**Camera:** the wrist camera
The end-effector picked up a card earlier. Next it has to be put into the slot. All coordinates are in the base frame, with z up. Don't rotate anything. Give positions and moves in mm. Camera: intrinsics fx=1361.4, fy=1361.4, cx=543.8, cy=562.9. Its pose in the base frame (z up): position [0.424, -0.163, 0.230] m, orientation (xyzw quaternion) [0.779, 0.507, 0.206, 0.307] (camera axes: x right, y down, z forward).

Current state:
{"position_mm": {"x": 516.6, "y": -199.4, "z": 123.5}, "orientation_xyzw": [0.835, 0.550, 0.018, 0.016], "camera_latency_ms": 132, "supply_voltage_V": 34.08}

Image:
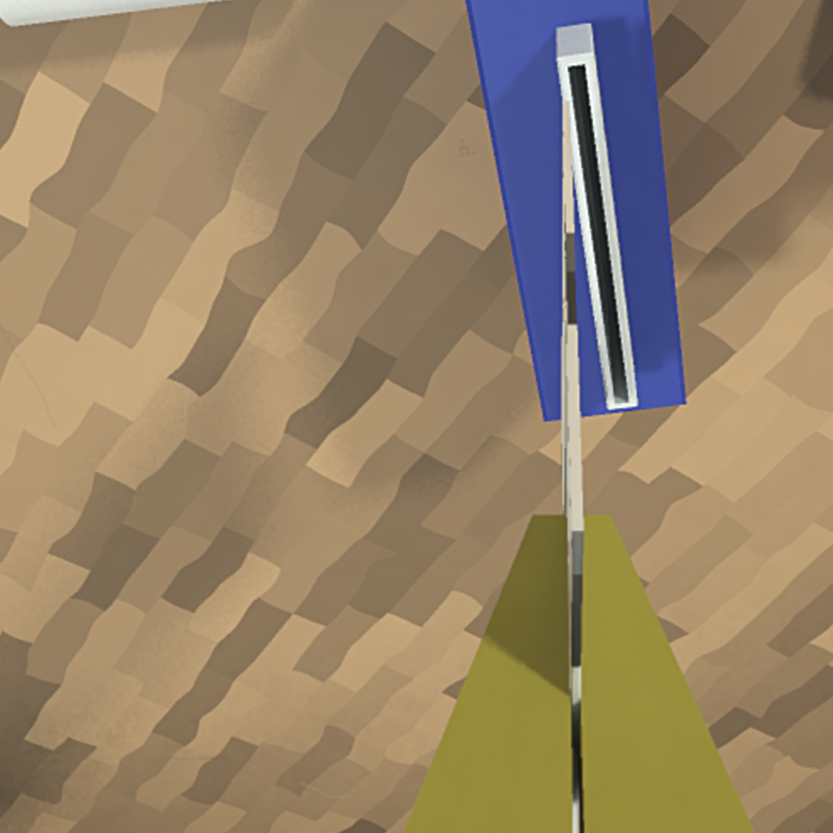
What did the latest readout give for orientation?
[0.835, 0.550, 0.018, 0.016]

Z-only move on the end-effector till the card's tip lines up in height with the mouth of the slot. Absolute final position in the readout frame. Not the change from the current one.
{"x": 516.6, "y": -199.4, "z": 113.3}

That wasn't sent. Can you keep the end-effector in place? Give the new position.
{"x": 516.6, "y": -199.4, "z": 123.5}
